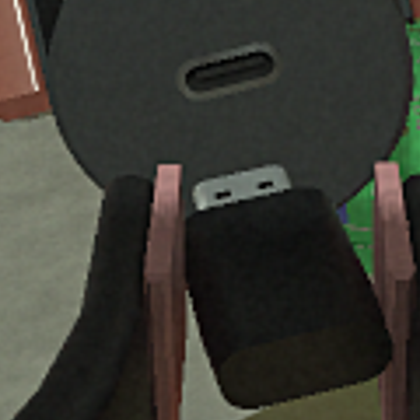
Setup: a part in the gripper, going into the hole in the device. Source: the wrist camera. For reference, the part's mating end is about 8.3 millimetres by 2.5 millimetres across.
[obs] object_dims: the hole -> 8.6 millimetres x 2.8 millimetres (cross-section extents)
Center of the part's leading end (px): x=239, y=184
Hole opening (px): x=229, y=71
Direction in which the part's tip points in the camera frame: [-0.18, -0.36, 0.91]
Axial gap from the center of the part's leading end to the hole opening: 13.0 mm
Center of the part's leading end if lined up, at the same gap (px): x=226, y=141
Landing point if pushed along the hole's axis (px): x=242, y=111
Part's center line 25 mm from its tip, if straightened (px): x=233, y=370
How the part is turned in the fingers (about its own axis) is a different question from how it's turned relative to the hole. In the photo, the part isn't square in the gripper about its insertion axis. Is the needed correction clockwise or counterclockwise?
Clockwise
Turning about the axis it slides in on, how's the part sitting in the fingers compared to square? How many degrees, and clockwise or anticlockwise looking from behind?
8 degrees anticlockwise
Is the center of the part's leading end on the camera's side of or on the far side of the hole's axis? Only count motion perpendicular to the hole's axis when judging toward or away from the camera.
Far side
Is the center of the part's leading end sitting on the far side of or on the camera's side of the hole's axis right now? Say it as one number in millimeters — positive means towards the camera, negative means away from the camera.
-4.2
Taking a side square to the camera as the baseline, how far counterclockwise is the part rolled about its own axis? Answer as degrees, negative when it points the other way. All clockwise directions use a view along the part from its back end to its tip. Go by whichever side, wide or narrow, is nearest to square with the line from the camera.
-9
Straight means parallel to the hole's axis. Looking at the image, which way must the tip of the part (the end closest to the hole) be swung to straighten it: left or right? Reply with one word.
right
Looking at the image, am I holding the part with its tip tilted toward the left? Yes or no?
Yes
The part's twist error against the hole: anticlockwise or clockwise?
The twist error is clockwise.
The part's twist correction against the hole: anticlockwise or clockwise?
The twist correction is anticlockwise.
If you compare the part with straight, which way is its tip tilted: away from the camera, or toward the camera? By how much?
Away from the camera, 4 degrees
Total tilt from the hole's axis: 11°
